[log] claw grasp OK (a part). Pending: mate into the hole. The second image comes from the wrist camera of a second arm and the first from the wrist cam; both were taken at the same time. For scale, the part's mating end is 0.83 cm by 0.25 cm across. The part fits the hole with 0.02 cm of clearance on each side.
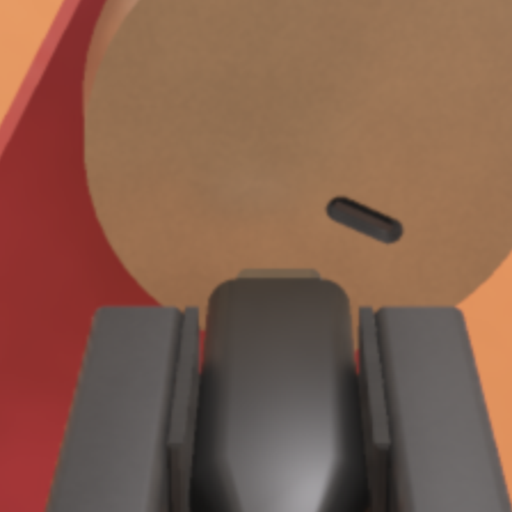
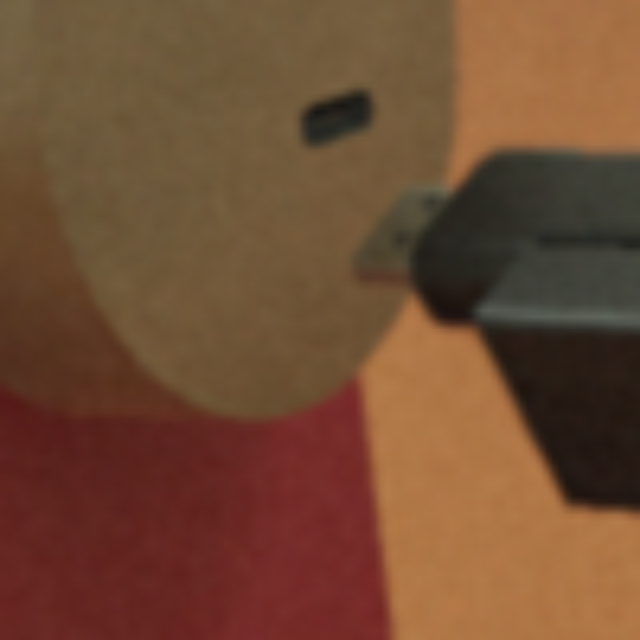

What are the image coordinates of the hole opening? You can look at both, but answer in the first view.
[364, 220]
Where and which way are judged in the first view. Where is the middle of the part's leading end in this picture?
[278, 279]
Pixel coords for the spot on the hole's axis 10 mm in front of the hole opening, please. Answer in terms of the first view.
[382, 264]
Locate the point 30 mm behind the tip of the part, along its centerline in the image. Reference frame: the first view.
[278, 437]
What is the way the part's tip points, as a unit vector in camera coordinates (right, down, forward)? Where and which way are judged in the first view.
[0.00, -0.25, 0.97]
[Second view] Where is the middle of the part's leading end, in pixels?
[385, 234]
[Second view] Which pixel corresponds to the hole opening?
[337, 117]
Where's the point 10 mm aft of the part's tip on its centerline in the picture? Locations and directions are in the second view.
[504, 238]
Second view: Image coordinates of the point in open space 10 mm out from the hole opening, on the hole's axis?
[463, 114]
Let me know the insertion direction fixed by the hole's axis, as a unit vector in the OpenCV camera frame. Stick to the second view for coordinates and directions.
[-0.82, -0.08, 0.57]
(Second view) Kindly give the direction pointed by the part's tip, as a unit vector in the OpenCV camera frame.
[-0.74, -0.13, 0.66]
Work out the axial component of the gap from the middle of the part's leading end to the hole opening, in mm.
8 mm
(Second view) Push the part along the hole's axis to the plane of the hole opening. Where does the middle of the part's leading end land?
[284, 235]
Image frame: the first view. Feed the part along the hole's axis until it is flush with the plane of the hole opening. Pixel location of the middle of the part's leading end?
[269, 242]
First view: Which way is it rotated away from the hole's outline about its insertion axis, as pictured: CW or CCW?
CCW
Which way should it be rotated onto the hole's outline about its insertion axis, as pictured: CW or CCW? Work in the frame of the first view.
CW
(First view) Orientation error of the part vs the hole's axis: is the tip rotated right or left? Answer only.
Right
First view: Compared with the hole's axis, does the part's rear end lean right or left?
Left
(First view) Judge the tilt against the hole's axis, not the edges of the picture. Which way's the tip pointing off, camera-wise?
Away from the camera.
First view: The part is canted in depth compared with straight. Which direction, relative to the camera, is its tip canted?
Away from the camera
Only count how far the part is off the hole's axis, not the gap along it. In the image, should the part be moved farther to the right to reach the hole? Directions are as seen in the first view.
Yes
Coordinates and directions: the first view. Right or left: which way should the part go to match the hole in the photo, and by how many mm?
Right, 10 mm
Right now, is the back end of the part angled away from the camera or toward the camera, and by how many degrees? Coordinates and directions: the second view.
Toward the camera, 7 degrees
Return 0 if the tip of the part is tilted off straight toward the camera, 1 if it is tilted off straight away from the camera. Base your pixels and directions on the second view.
1
